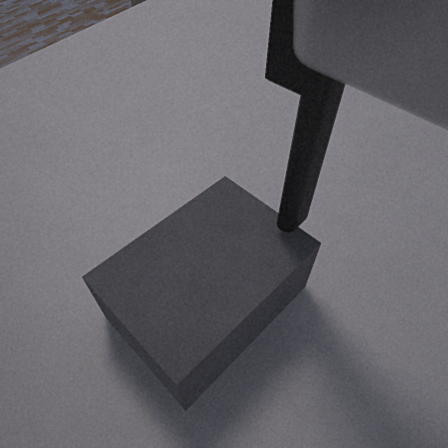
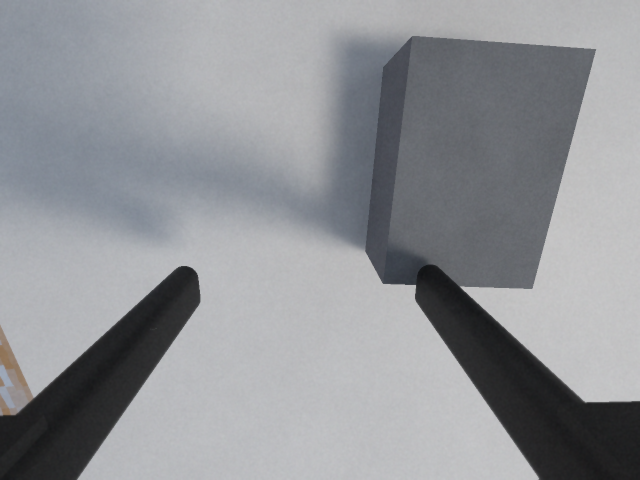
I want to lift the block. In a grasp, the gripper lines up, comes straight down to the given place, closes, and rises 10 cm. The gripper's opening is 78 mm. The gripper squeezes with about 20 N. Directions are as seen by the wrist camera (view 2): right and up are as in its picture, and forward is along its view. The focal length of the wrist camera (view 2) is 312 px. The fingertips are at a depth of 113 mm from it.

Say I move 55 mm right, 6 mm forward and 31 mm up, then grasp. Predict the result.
It's held firmly, and lifts cleanly.
